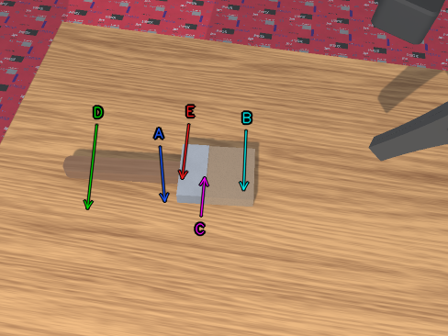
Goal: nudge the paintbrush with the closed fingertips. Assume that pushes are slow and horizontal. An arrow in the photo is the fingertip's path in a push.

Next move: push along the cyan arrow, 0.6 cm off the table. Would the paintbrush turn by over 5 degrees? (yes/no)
yes
